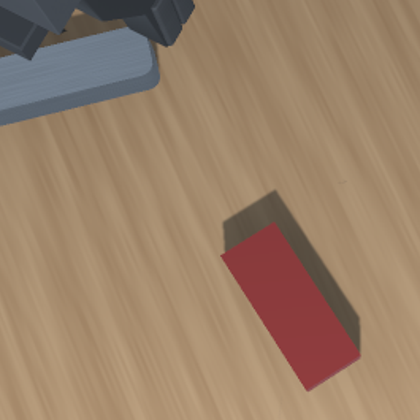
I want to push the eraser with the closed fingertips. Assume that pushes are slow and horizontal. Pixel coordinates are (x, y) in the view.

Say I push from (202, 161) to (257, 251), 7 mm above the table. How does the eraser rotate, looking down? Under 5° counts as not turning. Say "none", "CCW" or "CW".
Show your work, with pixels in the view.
In the view, it goes mostly down.
The center of mass is at (291, 307).
The push's line passes through the center of mass.
Pushing down, through the center of mass, slides it with almost no turn.
Answer: none
